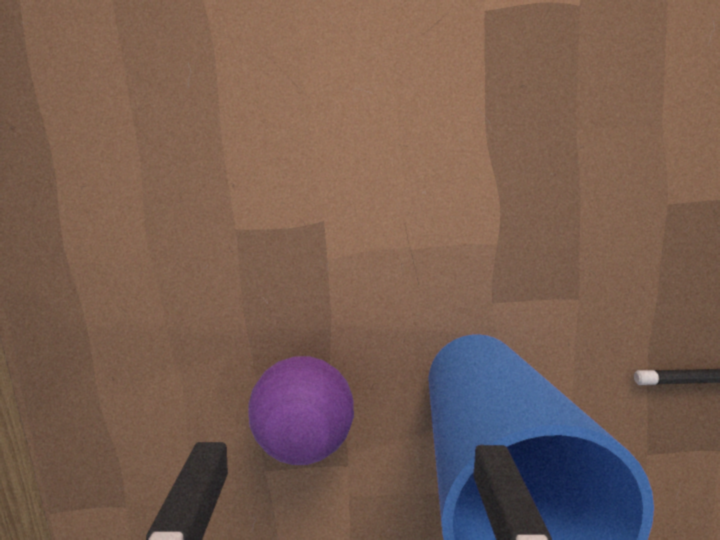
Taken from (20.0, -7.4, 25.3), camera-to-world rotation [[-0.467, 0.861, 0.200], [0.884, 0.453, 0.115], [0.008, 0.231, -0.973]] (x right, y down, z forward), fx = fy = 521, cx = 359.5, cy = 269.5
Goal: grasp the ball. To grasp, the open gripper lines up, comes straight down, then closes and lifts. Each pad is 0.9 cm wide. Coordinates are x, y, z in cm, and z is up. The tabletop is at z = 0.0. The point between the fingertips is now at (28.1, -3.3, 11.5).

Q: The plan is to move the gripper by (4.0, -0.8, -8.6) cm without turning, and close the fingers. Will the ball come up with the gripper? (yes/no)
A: yes

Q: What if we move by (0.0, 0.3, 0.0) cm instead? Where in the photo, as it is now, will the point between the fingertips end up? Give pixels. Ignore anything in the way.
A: (358, 463)

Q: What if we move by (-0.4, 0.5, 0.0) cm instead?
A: (372, 457)
